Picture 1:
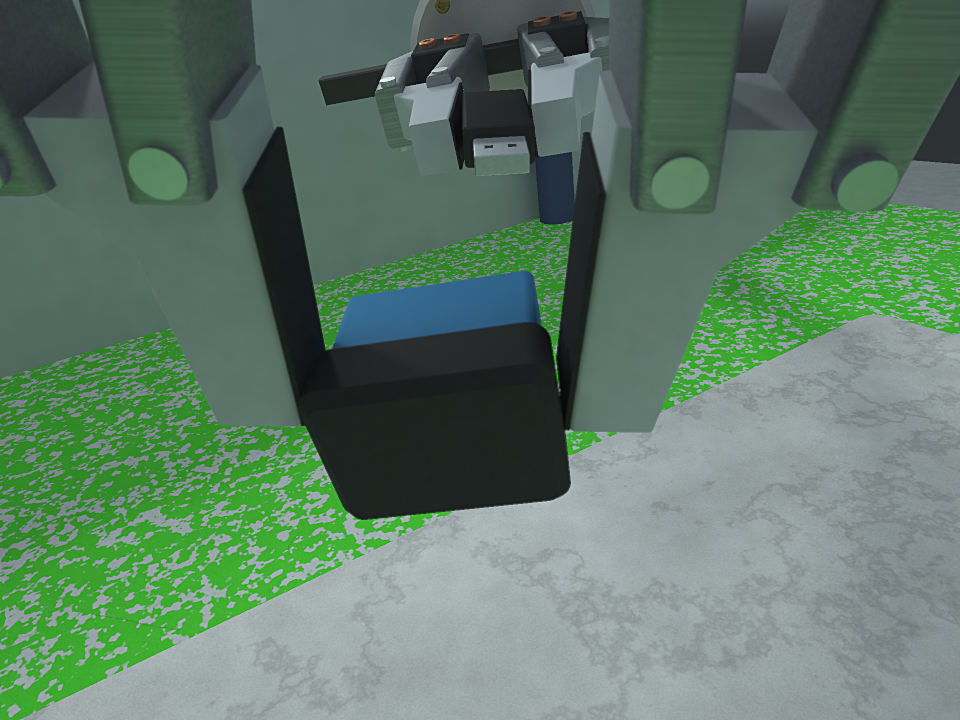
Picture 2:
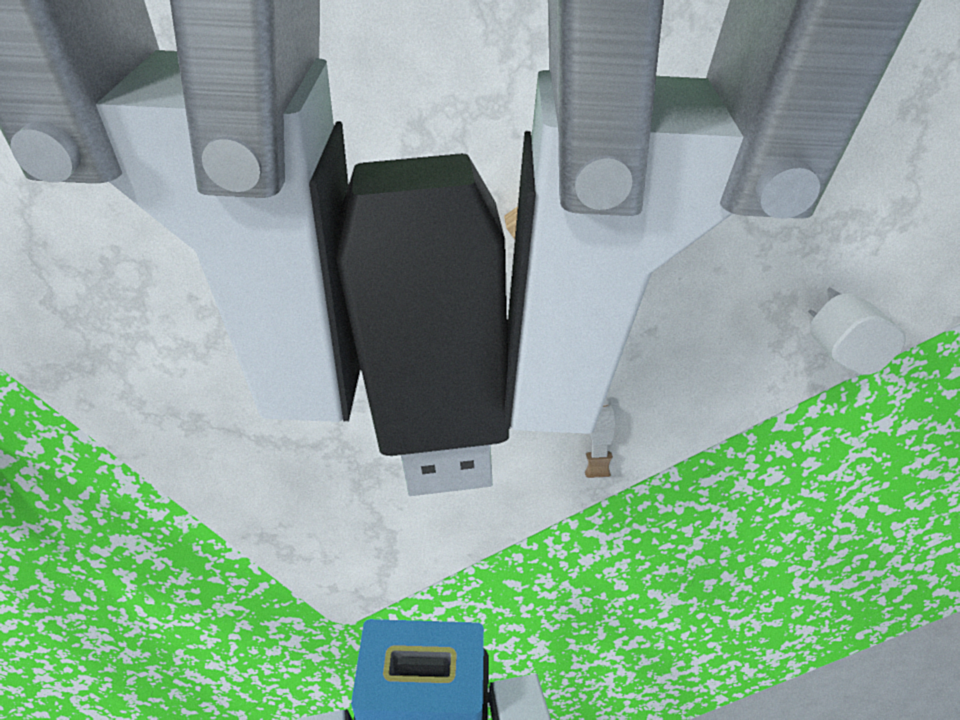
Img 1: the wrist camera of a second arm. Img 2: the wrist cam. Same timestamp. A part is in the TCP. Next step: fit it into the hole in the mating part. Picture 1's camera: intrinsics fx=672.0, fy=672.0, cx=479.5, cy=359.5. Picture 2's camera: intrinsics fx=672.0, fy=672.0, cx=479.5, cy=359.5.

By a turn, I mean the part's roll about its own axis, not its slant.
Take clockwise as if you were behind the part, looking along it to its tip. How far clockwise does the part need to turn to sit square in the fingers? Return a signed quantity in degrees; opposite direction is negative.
8
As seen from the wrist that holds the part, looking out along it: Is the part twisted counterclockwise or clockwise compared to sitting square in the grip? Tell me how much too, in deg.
8° counterclockwise
